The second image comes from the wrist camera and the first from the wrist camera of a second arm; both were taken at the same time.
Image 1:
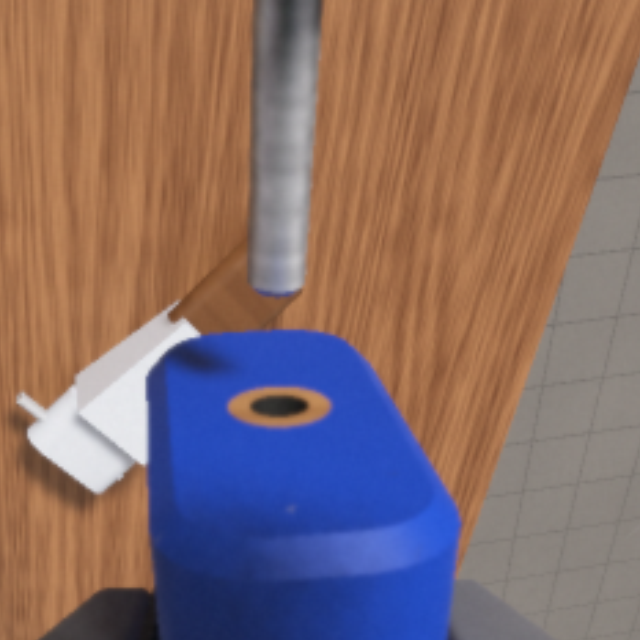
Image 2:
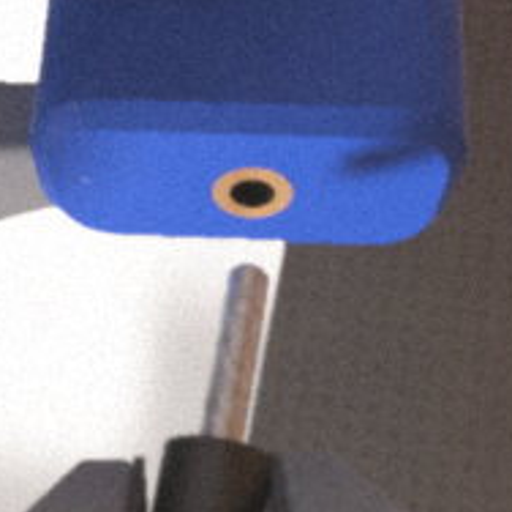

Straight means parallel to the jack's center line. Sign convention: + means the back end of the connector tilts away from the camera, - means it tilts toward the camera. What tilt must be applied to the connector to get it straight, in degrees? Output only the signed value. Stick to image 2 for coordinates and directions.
-2

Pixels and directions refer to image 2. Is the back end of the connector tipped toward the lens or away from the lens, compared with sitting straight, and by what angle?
Away from the lens, 2°

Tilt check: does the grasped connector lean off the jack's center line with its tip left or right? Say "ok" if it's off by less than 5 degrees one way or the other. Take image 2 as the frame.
right

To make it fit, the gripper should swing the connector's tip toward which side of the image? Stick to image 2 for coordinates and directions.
Left
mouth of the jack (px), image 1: (279, 406)
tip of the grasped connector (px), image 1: (275, 289)
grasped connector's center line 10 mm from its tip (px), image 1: (282, 127)
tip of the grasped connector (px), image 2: (249, 270)
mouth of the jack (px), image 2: (252, 193)
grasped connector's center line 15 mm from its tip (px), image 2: (223, 422)
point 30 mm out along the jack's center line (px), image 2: (241, 494)
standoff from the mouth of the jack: 8 mm
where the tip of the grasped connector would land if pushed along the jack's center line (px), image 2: (252, 192)
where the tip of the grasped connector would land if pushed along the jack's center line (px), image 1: (276, 406)

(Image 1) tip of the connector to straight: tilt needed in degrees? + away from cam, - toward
-7°

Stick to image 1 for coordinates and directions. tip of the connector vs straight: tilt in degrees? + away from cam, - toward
+7°
